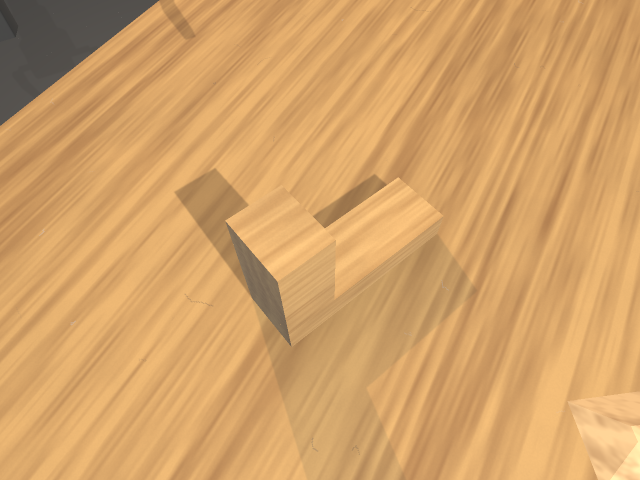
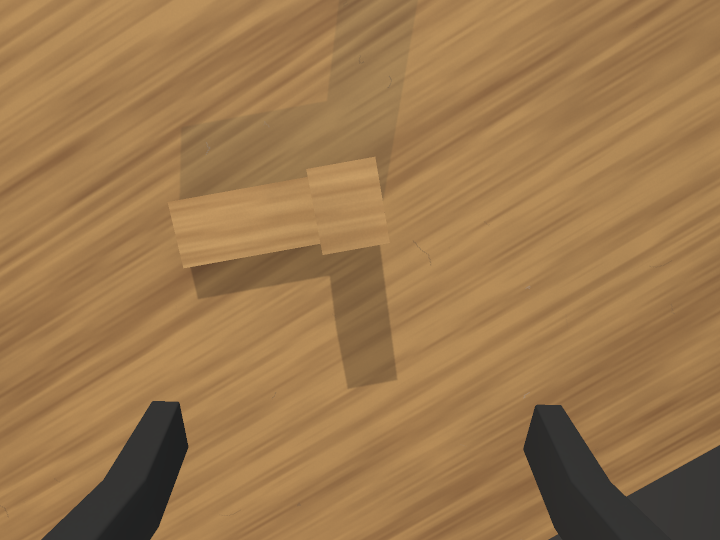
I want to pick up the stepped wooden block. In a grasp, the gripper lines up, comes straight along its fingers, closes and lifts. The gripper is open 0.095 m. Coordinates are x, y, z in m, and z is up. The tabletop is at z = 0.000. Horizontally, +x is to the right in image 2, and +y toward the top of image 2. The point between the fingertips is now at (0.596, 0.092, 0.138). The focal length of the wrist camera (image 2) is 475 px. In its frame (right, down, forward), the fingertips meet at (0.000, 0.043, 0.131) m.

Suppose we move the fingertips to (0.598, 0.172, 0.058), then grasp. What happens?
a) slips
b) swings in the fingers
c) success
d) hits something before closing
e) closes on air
c
